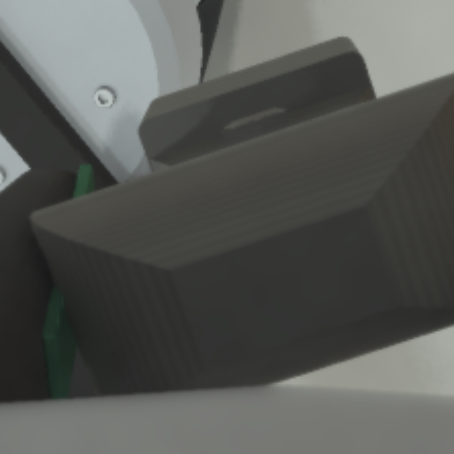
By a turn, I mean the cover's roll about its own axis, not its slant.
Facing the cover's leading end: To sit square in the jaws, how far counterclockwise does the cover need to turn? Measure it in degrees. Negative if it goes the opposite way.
18
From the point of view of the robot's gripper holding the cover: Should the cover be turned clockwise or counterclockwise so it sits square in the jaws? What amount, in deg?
Clockwise, 18 degrees
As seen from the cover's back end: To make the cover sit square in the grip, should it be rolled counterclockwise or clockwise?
Clockwise
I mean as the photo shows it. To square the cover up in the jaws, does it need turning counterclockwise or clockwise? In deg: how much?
Clockwise, 18 degrees
